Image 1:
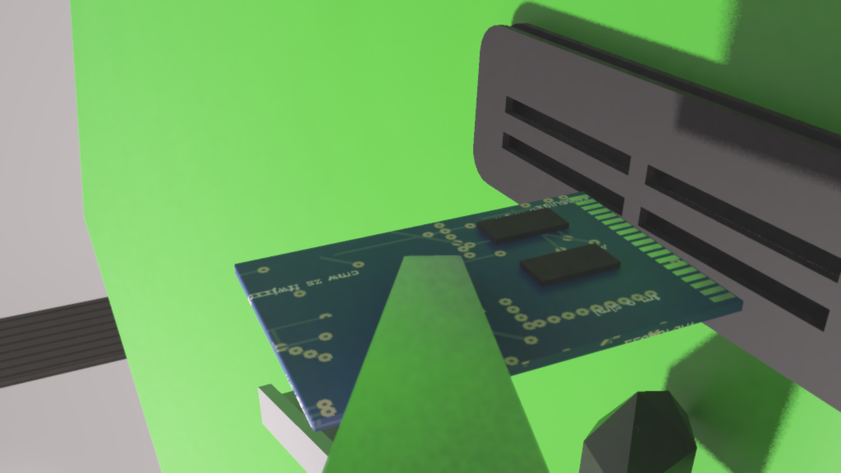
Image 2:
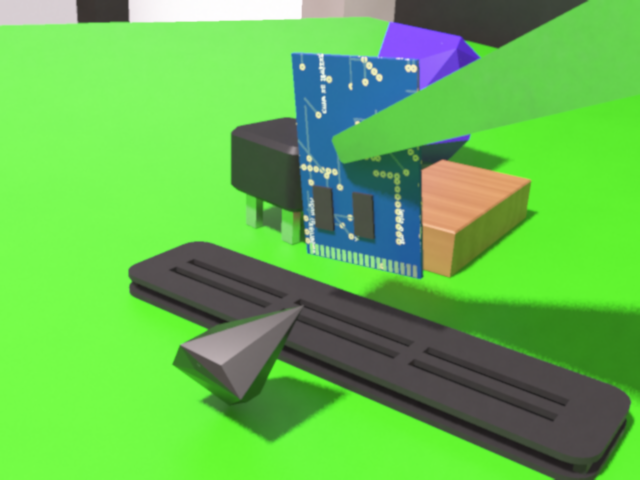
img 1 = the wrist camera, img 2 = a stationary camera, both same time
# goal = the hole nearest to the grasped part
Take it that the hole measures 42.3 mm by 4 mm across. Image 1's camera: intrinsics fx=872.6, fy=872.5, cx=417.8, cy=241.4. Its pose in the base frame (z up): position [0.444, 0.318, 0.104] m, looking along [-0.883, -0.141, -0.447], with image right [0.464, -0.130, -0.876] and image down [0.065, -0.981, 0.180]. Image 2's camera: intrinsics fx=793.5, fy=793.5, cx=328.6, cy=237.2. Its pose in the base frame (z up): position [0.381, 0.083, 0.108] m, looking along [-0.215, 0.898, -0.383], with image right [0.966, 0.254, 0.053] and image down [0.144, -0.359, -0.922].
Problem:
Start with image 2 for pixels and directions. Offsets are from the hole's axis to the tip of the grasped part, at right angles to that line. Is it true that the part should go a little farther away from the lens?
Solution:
Yes
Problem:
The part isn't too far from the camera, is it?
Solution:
No, it isn't.
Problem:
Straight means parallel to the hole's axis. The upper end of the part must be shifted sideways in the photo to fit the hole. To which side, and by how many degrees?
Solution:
Right, 7°
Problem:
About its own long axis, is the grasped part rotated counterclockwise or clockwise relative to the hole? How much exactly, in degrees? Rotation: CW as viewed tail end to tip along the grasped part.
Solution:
0 degrees
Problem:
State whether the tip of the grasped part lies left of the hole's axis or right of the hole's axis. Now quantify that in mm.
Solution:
Right, 2.1 mm
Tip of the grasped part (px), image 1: (653, 243)
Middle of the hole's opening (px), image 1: (732, 217)
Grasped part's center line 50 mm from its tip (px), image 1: (349, 317)
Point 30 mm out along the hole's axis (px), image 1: (591, 250)
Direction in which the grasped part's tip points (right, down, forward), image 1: [0.92, -0.20, 0.34]
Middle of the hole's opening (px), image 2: (351, 321)
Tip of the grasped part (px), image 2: (362, 265)
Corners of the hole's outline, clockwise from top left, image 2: (292, 302), (300, 298), (415, 341), (408, 347)
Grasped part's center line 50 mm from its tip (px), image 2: (354, 97)
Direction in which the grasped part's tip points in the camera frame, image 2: [0.06, 0.92, 0.38]
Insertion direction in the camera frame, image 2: [-0.05, 0.92, 0.38]
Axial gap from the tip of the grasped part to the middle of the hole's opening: 19.7 mm
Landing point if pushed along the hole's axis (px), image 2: (358, 323)
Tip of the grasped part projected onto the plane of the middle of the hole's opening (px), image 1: (743, 222)
